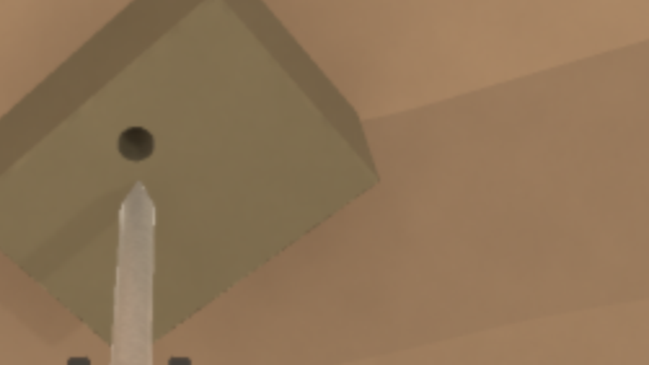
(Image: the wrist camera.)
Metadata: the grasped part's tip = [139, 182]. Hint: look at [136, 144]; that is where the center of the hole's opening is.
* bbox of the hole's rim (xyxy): [117, 126, 155, 161]
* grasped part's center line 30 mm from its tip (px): [132, 319]
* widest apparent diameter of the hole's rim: 38 px
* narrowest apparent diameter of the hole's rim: 34 px
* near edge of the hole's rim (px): [135, 126]
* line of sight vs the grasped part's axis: 31°
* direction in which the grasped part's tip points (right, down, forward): [0.03, -0.66, 0.75]
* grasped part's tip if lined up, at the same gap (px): [136, 144]
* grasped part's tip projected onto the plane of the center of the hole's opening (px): [139, 182]
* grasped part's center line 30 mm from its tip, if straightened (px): [140, 312]
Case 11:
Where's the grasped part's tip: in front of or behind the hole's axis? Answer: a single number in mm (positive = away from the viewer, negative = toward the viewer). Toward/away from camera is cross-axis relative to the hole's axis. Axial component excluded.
+5.7
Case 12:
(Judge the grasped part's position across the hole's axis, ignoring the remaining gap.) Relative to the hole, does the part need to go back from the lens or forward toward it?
Forward toward the lens, 5.7 mm.
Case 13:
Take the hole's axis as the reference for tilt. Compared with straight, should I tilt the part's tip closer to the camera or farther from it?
Farther from the camera.
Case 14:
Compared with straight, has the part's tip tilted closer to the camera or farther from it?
Closer to the camera.
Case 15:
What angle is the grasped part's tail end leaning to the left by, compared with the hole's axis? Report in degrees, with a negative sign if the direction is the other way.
+2
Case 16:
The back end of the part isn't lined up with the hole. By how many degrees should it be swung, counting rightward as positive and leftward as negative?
+2°
